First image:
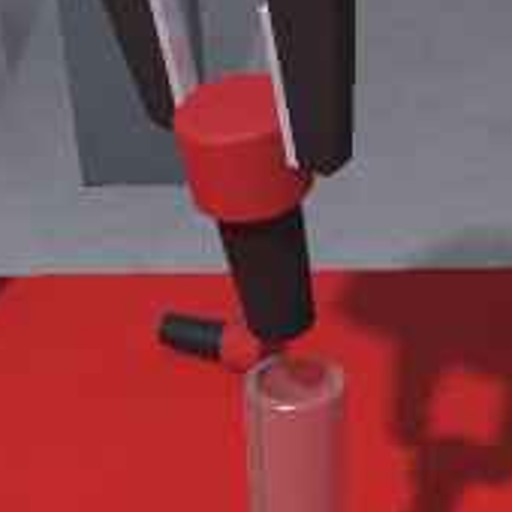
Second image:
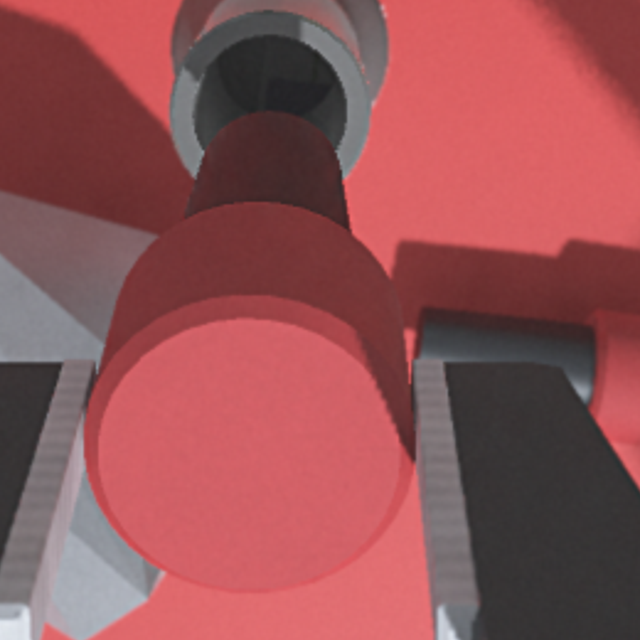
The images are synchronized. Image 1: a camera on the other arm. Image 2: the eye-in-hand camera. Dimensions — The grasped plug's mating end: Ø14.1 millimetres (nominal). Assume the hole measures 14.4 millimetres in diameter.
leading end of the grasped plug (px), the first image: x=281, y=320
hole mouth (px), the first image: x=294, y=379
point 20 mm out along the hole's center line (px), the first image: x=292, y=282
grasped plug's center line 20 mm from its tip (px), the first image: x=261, y=226
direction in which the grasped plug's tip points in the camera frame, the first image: [0.17, 0.71, 0.68]
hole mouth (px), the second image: x=270, y=111
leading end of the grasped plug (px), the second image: x=270, y=178
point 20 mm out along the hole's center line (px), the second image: x=264, y=148
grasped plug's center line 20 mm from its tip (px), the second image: x=262, y=286
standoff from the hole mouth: 14 mm
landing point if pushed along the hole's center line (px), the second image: x=274, y=149
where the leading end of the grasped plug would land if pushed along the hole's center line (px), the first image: x=283, y=388
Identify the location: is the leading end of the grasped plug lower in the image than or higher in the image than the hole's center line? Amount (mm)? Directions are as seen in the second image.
4 mm lower
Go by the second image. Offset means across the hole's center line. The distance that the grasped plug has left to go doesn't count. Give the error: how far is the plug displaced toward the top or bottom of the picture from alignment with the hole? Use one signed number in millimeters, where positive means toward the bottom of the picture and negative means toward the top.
+4 mm
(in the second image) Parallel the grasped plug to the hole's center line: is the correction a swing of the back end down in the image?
no
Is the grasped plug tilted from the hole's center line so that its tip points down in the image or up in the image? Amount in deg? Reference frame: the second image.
12 degrees up
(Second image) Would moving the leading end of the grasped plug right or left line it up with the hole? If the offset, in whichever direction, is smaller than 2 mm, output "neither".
neither
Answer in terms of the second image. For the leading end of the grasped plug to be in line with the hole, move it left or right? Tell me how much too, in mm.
0 mm
